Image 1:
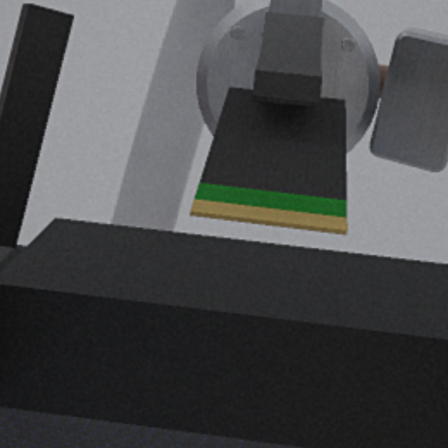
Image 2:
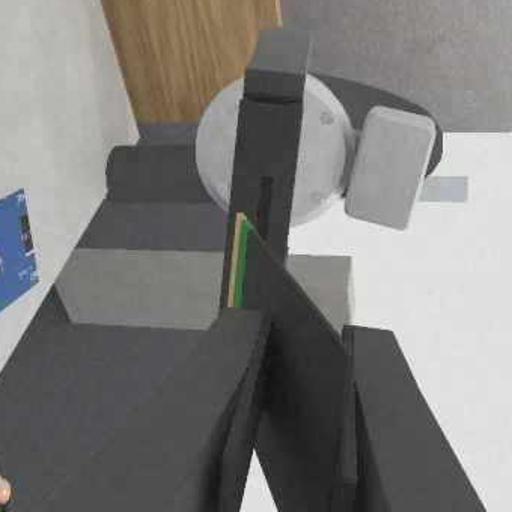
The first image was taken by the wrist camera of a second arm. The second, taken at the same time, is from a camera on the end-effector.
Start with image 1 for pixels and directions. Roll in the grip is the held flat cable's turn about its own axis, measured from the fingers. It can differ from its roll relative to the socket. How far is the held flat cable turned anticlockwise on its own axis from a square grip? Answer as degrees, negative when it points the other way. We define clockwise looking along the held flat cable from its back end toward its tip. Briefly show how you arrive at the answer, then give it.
Across its tip, its midline runs from [190, 213] to [346, 232]
Square in the fingers, that would run from [190, 213] to [346, 232]
So it's rolled about 0°
Final answer: 0
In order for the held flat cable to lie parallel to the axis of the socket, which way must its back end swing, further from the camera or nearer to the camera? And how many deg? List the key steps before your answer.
Tip at [268, 223]
30 mm back along its center line: [279, 144]
If it were straight, that would be at [273, 180]
The difference has a component of 36.9 px nearer to the camera
At about 4.29 px/mm, that's 36.9 / 4.29 = 8.6 mm
Its back end leans asin(8.6 / 30) = 17° that way, so its tip points further from the camera
Final answer: further, 17°
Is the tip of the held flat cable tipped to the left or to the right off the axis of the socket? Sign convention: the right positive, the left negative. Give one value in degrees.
0
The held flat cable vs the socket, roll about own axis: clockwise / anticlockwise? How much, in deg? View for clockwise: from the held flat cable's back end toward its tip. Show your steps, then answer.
Across its tip, its midline runs from [190, 213] to [346, 232]
Matched to the socket, that would run from [190, 213] to [346, 232]
So it's rolled about 0°
Final answer: 0°
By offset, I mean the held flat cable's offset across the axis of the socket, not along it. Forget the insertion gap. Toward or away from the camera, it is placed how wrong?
Too far away from the camera
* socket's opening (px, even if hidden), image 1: [253, 285]
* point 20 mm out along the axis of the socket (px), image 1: [260, 236]
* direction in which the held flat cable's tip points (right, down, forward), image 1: [-0.12, 0.44, -0.89]
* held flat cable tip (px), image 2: [232, 290]
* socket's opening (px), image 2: [260, 240]
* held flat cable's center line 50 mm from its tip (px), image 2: [314, 449]
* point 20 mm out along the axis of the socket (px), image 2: [254, 267]
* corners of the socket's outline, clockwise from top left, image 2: [262, 177], [272, 178], [258, 301], [248, 300]
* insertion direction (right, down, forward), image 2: [0.04, -0.20, 0.98]
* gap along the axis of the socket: 36.5 mm
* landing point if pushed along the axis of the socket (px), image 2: [247, 236]
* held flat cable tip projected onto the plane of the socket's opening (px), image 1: [256, 307]
